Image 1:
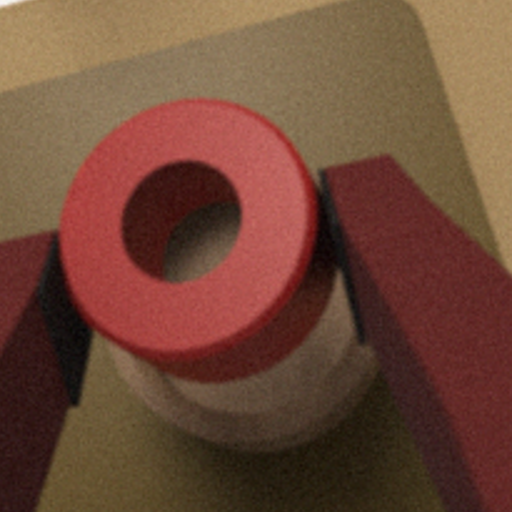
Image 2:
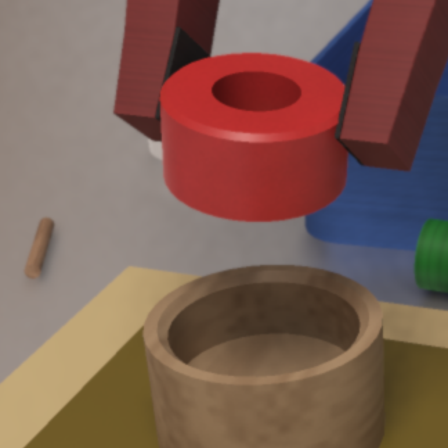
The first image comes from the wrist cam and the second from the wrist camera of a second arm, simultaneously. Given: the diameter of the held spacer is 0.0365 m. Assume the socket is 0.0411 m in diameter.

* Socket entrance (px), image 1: (241, 290)
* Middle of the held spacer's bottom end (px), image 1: (217, 257)
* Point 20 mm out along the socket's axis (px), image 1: (226, 265)
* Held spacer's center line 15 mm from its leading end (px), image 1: (187, 226)
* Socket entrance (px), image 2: (263, 319)
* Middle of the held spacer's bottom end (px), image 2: (255, 172)
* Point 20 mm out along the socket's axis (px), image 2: (257, 234)
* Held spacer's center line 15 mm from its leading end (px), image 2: (256, 104)
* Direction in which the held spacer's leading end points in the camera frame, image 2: [-0.06, 0.80, 0.60]
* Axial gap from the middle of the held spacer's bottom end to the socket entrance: 32.8 mm
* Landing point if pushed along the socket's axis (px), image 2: (266, 315)
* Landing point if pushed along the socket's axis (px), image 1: (243, 299)

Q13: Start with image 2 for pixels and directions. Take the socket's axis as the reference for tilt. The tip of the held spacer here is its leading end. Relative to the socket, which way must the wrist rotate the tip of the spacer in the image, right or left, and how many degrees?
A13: Right, 4 degrees

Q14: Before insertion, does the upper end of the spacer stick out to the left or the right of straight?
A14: right

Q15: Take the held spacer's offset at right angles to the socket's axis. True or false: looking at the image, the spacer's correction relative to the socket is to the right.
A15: False

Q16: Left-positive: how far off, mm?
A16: -0.7 mm

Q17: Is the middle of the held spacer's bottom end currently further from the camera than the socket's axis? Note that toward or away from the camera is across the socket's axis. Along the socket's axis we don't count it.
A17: Yes

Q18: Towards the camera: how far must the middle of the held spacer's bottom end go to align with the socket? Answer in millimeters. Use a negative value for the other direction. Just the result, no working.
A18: 1.4

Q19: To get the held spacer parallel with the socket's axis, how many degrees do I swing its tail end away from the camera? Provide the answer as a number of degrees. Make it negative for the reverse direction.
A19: 8

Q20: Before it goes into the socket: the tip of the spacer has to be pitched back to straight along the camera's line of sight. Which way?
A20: Toward the lens
